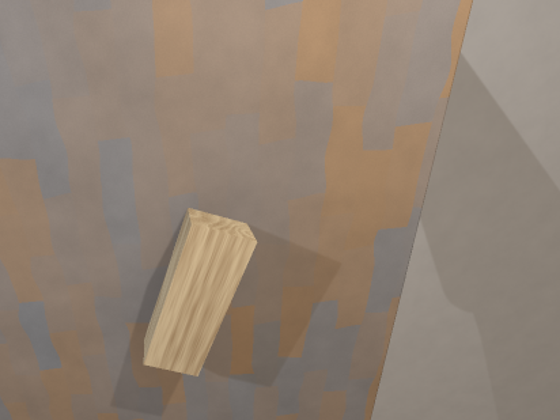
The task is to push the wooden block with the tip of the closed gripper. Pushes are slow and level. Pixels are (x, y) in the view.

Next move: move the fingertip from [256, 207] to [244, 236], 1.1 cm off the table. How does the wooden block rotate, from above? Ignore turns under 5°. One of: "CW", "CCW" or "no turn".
no turn
